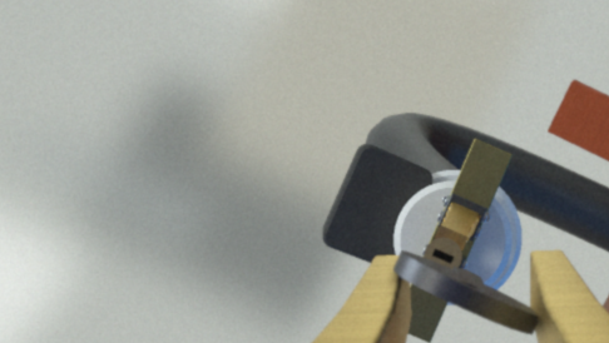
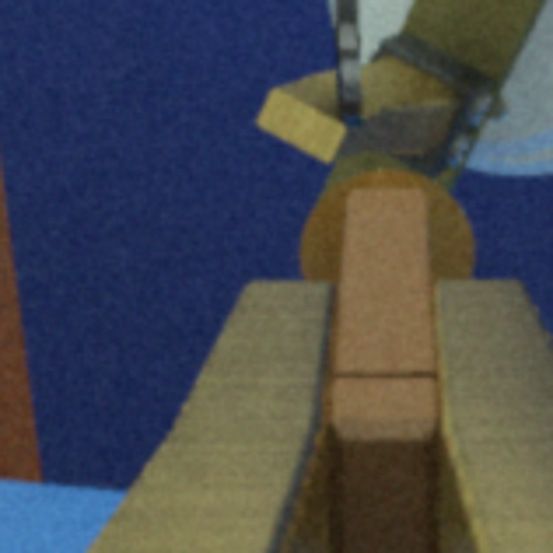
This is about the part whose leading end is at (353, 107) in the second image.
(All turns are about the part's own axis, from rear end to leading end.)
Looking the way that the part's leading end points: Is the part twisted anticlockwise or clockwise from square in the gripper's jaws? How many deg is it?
27° clockwise
